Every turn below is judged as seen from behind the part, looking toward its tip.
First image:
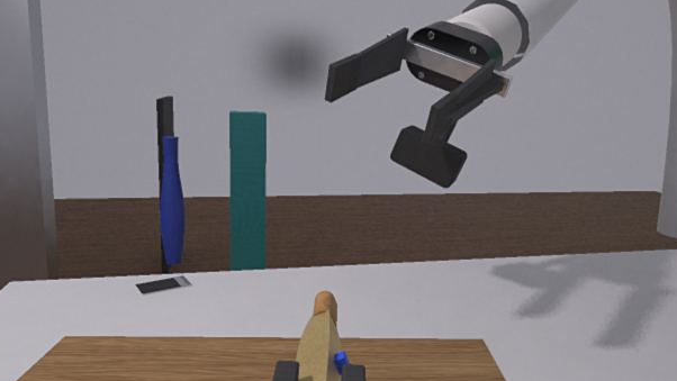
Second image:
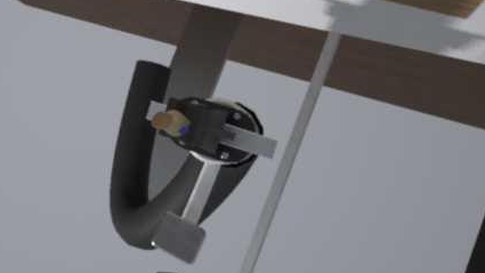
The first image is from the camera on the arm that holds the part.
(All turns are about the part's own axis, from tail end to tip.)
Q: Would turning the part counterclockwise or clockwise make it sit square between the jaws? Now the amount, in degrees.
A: 25.3° clockwise
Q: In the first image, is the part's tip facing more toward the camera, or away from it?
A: away
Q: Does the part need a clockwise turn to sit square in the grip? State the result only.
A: yes
